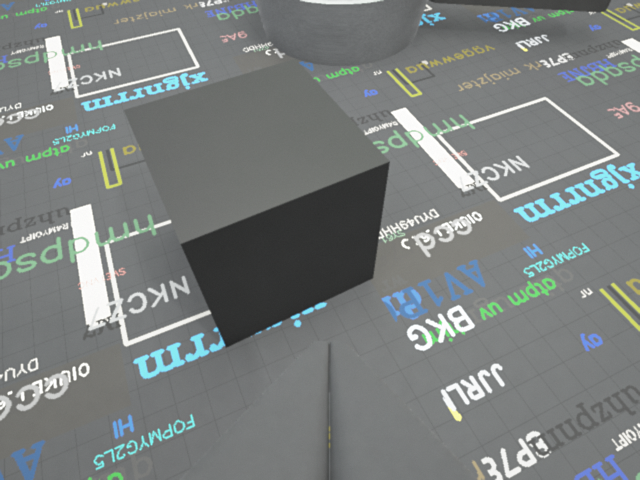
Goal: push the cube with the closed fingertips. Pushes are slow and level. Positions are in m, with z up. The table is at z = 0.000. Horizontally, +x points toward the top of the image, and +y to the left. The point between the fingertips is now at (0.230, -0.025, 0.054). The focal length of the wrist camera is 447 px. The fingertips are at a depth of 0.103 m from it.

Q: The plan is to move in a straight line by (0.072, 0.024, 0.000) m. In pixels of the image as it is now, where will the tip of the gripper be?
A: (253, 151)

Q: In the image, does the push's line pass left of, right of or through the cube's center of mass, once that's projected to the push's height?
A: Through it

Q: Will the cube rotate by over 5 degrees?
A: No.
